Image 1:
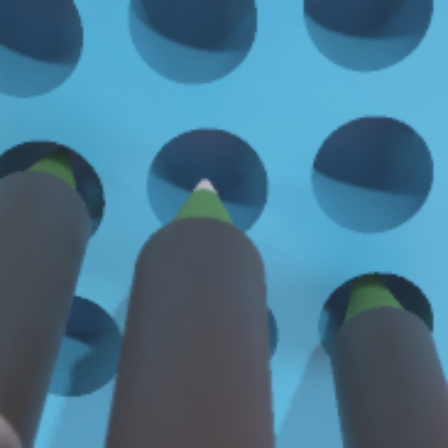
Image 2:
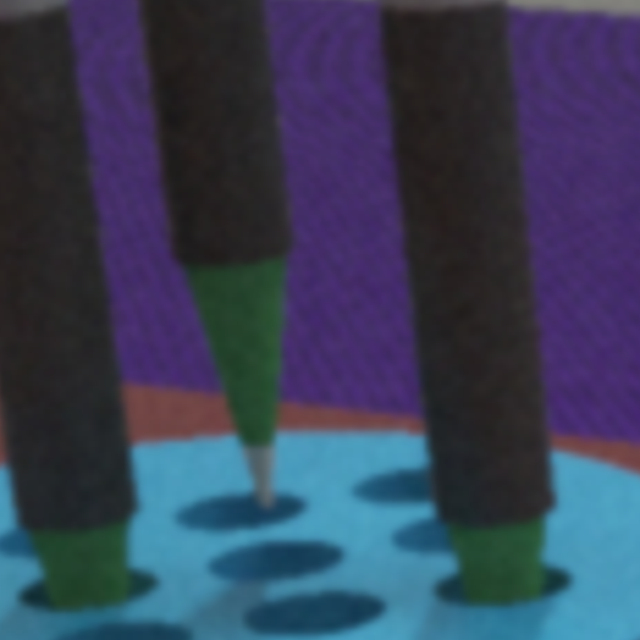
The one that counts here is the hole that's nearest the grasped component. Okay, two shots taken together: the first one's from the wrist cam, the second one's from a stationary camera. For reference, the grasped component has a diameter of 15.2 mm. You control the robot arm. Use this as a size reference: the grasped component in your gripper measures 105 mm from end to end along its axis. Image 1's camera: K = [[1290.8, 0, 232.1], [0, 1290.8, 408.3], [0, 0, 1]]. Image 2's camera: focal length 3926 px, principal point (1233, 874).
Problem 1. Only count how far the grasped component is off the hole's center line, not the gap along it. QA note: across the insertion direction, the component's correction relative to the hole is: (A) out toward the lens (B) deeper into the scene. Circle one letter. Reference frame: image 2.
A

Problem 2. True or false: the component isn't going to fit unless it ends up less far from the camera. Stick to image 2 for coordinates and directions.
True

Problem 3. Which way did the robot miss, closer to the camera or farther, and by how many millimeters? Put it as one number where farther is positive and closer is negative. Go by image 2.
+3 mm
